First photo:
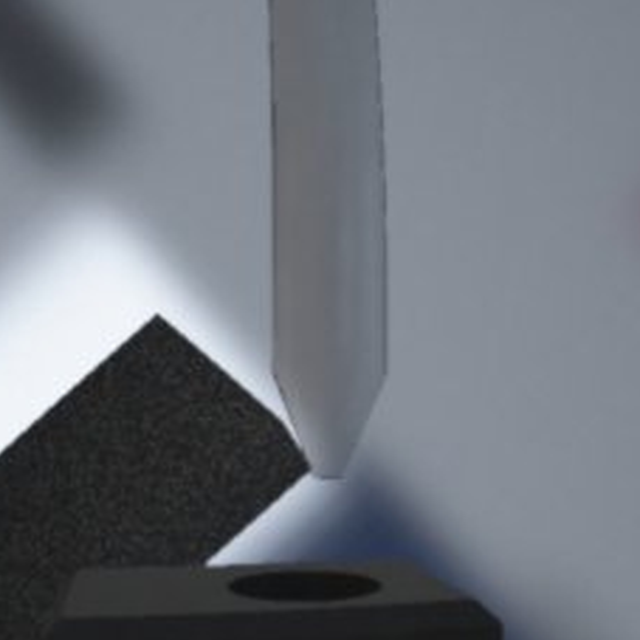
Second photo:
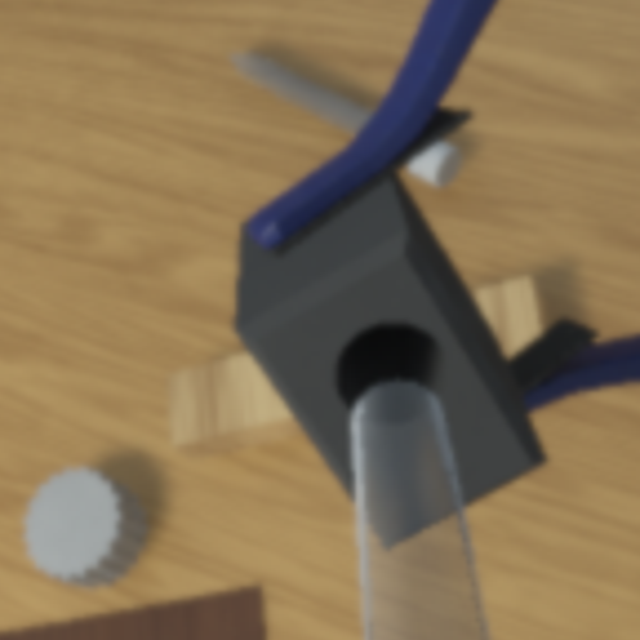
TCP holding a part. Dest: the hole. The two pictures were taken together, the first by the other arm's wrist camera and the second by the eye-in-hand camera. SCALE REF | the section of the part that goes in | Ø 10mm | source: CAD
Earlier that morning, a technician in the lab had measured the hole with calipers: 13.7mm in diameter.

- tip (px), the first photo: (327, 478)
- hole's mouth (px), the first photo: (304, 585)
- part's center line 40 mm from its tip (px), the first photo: (323, 38)
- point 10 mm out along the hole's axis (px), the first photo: (303, 470)
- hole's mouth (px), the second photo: (391, 374)
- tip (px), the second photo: (393, 391)
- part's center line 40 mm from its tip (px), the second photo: (418, 570)
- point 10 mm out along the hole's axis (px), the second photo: (398, 409)
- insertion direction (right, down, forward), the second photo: [-0.03, -0.40, 0.91]
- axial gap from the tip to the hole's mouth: 9.3 mm
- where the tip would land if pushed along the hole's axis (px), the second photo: (387, 359)
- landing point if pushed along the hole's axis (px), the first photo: (327, 585)

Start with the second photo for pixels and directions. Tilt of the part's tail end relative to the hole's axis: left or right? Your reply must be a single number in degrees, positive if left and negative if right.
1.6

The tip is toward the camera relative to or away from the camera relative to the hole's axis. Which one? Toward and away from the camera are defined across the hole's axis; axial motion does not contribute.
toward

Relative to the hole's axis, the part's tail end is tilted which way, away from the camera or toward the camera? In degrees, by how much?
toward, 2.2 degrees

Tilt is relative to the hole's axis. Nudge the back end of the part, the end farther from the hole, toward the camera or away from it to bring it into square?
Away from it
